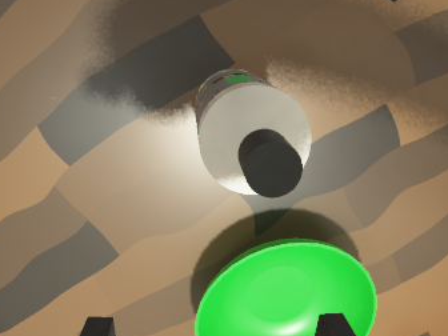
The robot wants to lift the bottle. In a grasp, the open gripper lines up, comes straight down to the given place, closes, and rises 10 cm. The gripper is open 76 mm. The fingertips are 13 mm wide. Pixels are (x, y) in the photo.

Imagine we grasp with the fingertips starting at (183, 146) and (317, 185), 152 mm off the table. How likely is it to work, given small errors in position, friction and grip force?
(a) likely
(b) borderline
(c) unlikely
a
